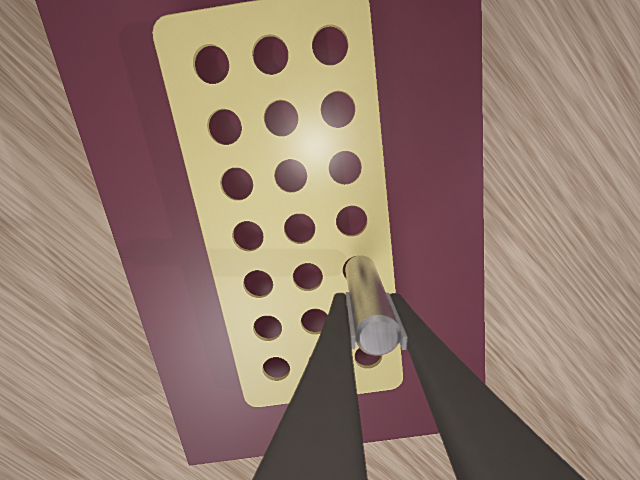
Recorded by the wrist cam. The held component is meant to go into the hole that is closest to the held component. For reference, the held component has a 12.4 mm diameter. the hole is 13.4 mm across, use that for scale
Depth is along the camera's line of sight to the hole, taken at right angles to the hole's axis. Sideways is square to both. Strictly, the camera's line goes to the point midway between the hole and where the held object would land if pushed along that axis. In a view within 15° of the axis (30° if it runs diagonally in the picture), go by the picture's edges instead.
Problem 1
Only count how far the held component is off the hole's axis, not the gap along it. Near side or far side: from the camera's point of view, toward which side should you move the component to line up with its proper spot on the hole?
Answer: Far side
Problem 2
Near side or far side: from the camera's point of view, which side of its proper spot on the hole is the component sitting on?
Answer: Near side
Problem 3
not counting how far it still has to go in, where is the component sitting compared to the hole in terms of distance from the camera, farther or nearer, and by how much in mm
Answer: nearer, 3 mm
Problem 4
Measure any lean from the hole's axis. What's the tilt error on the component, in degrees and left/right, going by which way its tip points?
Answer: 2° right
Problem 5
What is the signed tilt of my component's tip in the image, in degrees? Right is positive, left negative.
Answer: 2°
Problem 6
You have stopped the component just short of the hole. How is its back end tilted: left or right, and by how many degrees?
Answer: Left, 2°
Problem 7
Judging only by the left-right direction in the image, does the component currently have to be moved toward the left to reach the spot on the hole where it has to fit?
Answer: Yes
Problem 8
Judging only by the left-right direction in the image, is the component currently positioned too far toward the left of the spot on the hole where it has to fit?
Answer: No
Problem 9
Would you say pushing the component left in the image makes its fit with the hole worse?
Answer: No
